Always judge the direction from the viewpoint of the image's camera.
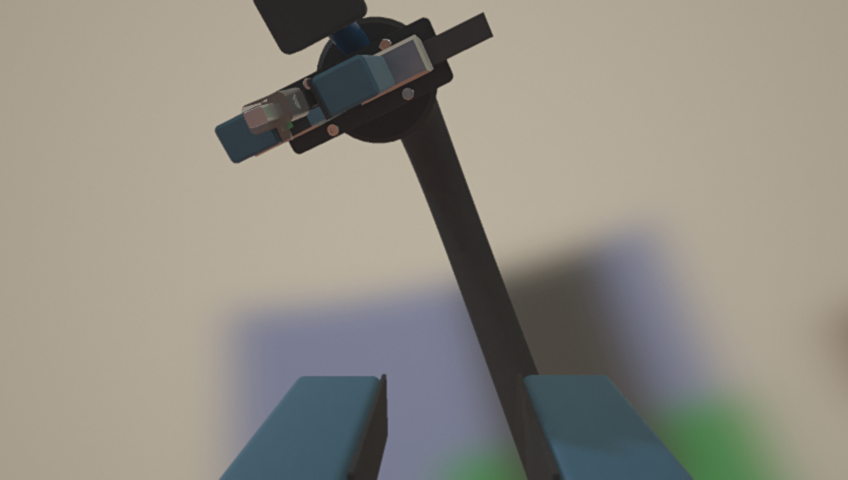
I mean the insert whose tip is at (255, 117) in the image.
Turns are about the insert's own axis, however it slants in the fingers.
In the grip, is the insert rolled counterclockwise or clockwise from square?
clockwise
